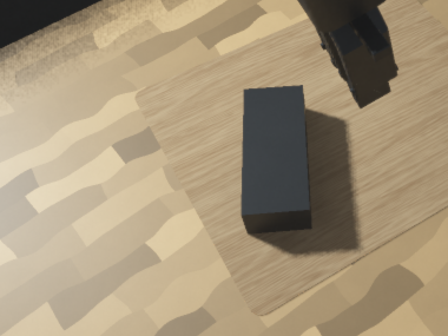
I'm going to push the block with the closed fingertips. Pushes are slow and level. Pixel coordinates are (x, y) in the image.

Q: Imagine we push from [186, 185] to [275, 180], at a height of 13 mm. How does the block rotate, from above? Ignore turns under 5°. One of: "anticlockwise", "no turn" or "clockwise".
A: anticlockwise
